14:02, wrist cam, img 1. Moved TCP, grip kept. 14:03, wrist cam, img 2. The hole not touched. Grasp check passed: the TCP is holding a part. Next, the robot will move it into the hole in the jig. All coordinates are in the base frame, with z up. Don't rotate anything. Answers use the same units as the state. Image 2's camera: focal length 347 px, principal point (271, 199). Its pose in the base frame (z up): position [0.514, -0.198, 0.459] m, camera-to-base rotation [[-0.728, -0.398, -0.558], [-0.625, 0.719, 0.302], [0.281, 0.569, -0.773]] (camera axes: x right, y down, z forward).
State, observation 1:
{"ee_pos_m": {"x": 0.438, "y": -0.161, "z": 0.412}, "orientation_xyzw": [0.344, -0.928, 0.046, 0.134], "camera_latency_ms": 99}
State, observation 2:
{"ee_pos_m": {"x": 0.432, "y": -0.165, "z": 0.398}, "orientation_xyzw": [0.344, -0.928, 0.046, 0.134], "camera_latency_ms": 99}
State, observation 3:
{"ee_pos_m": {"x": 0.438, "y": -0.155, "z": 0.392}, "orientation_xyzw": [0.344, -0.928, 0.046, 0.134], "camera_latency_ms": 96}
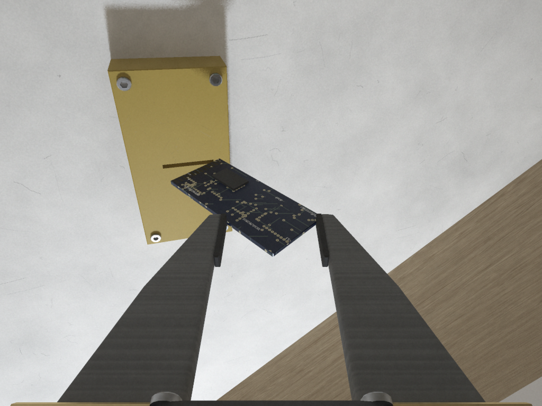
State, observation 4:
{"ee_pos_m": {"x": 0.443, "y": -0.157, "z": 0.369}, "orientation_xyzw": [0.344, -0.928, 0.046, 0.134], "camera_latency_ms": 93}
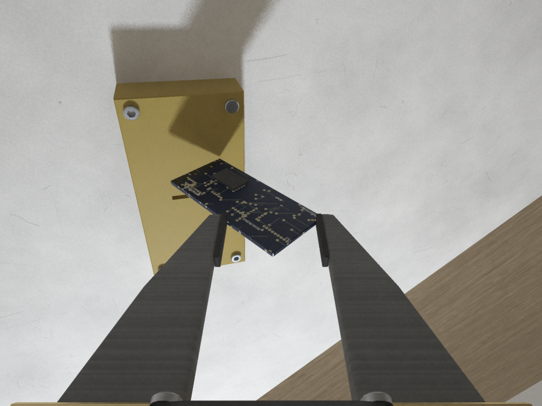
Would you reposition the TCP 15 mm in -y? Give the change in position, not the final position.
{"x": 0.000, "y": -0.015, "z": 0.000}
